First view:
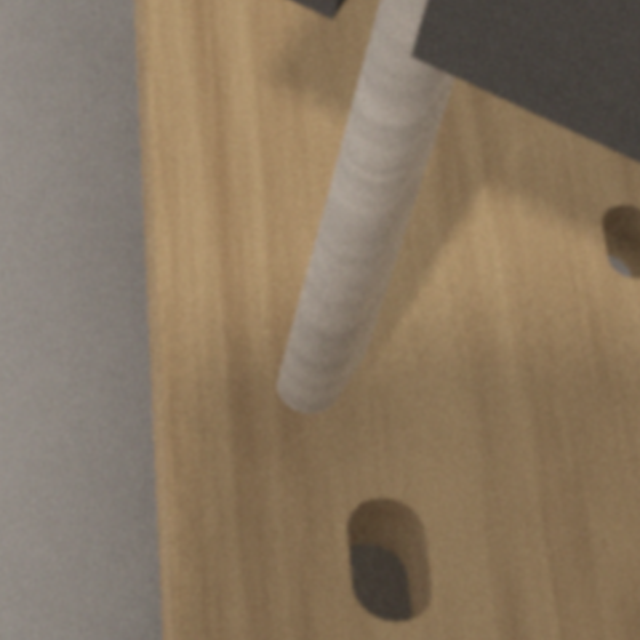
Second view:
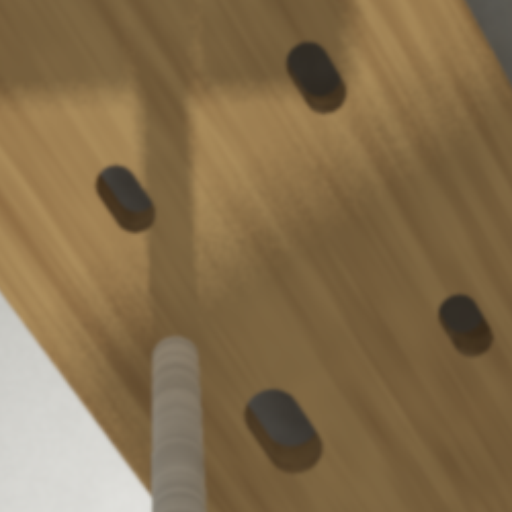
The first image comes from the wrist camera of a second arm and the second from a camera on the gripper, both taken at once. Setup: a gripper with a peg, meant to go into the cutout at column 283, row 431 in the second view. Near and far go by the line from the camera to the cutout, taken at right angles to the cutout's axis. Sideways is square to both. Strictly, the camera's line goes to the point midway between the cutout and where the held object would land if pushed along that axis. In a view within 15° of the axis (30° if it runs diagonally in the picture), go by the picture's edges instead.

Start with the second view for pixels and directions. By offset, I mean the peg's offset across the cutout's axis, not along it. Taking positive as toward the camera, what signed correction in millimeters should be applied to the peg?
-9 mm
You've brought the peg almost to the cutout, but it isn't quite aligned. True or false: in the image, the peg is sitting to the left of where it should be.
True
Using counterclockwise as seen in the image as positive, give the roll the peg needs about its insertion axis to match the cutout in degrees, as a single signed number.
31
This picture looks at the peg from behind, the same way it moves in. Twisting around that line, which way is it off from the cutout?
Clockwise.
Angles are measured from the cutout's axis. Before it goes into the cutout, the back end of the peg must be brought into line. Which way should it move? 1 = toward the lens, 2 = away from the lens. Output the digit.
1
